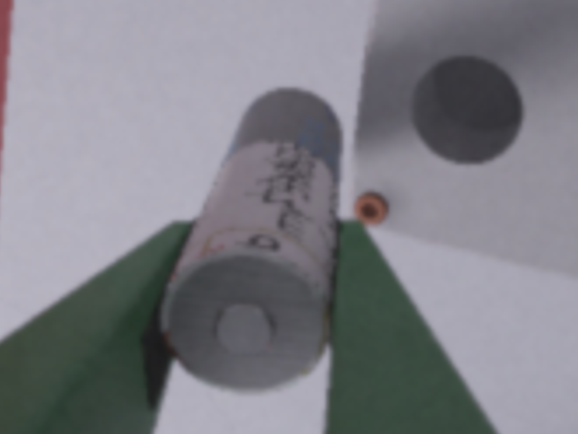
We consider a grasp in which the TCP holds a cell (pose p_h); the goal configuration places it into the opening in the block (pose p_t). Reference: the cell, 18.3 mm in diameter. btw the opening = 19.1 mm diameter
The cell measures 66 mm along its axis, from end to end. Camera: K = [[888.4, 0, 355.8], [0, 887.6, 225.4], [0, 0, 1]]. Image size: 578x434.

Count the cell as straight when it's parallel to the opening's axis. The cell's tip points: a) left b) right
a

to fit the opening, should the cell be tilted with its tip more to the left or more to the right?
right

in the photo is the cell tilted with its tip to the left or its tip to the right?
left

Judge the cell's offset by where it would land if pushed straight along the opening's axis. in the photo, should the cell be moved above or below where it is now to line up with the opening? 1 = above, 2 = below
1

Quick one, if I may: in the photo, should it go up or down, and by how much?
Up, 6 mm

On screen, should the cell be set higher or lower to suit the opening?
higher

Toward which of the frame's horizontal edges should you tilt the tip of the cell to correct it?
Toward the top edge

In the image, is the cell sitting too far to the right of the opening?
No

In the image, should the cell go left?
No

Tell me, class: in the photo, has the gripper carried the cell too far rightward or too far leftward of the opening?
It has carried it too far leftward.
